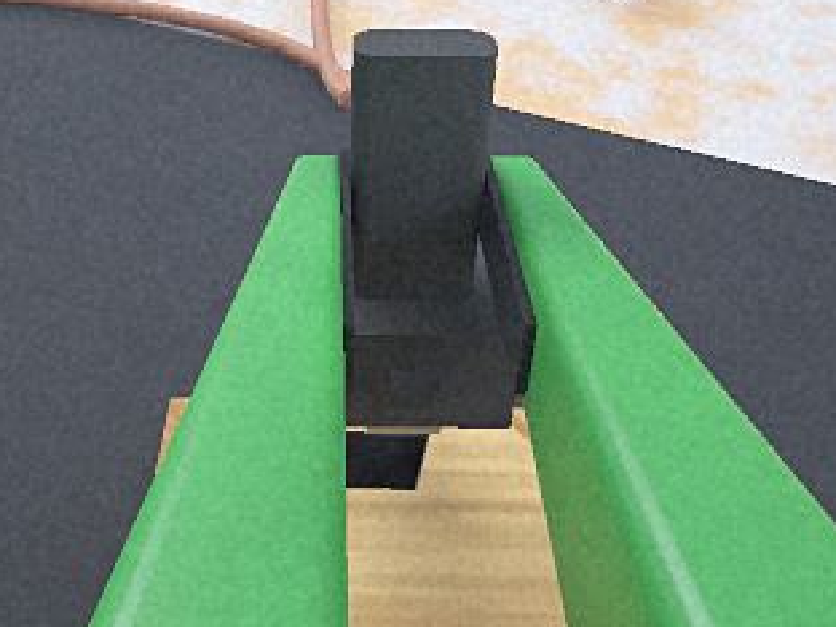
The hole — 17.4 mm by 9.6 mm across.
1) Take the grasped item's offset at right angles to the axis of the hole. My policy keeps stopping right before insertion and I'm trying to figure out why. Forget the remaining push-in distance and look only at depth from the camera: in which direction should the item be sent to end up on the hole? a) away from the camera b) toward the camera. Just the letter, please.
b
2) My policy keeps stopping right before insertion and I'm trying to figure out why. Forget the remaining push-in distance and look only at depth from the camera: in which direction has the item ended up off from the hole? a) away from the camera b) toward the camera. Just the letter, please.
a
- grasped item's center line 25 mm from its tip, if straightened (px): x=416, y=281
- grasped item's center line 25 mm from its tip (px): x=409, y=285
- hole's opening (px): x=373, y=459
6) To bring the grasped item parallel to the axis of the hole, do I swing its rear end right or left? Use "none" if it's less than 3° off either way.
none
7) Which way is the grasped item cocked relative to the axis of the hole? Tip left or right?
right
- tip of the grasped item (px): x=401, y=411
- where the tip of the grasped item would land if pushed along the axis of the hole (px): x=397, y=453
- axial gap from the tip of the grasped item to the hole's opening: 9 mm
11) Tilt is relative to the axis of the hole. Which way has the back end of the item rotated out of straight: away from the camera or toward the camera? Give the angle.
Toward the camera, 2.1°
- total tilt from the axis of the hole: 2.8°
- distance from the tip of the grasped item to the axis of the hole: 4 mm
